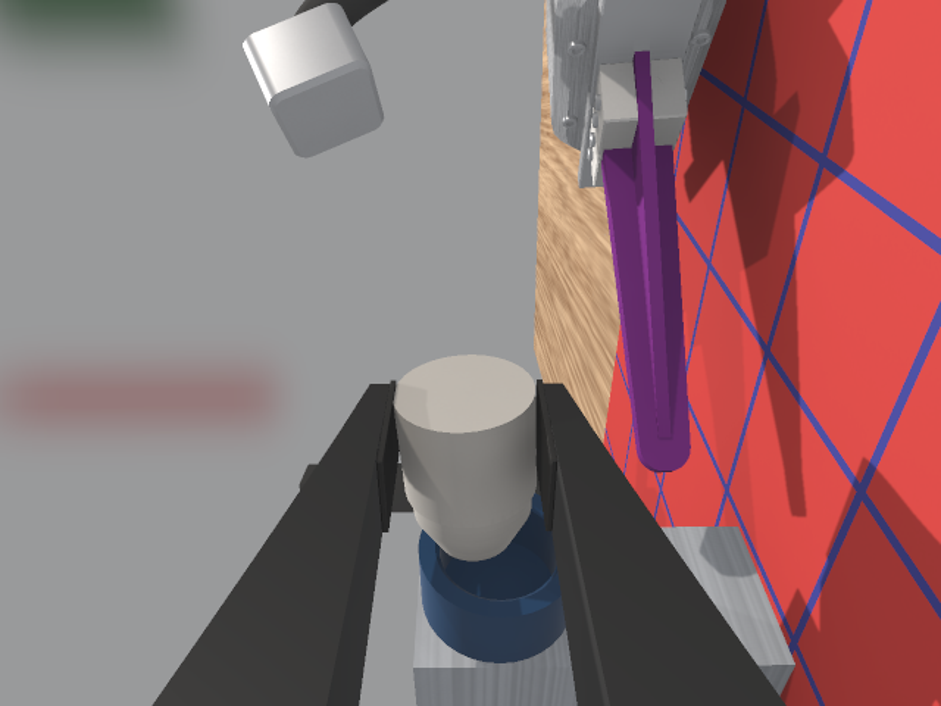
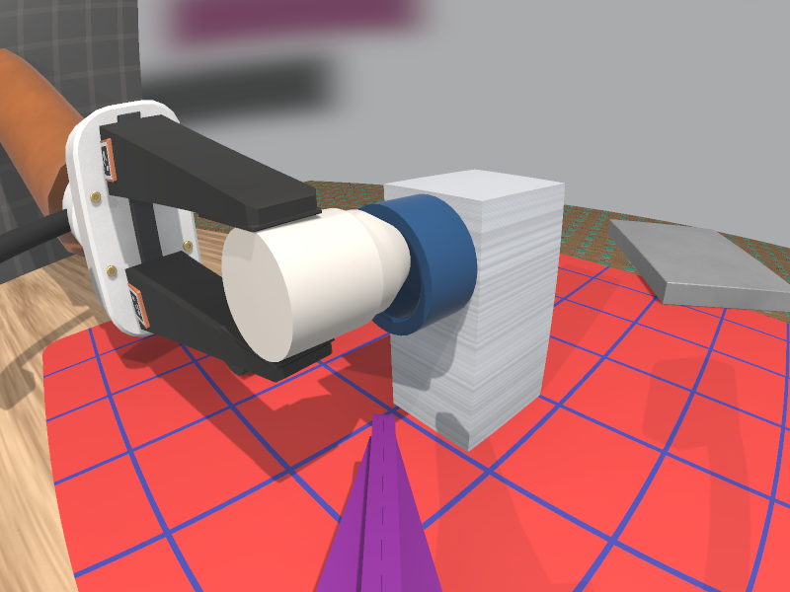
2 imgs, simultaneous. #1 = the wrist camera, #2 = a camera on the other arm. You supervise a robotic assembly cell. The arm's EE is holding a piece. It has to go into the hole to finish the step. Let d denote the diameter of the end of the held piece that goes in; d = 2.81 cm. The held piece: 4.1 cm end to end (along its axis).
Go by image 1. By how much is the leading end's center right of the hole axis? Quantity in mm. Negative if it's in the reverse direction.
-6.0

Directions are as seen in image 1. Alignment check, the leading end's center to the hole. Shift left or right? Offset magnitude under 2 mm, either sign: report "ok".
Right

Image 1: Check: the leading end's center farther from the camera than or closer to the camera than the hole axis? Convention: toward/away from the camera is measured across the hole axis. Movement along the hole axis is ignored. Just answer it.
Farther

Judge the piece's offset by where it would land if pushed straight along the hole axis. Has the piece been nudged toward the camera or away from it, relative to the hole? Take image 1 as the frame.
Away from it

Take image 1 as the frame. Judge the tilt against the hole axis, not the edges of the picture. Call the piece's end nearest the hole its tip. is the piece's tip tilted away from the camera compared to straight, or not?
no

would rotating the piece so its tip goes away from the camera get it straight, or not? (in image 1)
yes

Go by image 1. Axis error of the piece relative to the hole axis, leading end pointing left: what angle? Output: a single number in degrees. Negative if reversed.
-3.6

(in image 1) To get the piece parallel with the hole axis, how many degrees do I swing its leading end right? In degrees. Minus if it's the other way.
-3.6
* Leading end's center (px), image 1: [474, 532]
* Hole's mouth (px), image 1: [499, 544]
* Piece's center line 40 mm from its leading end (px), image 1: [464, 395]
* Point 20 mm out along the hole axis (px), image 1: [501, 487]
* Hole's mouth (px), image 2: [383, 271]
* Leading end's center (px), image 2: [385, 255]
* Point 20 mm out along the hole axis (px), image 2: [324, 291]
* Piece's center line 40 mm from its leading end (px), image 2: [257, 294]
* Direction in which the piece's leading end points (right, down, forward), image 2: [0.68, -0.27, 0.68]
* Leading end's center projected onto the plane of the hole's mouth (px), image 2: [388, 254]
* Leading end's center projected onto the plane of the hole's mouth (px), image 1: [474, 535]

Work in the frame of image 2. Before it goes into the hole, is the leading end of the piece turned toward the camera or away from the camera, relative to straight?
away

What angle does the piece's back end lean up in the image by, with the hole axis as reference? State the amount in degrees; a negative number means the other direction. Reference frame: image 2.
+0.5

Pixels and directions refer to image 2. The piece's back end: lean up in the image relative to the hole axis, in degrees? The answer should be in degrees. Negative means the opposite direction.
+0.5
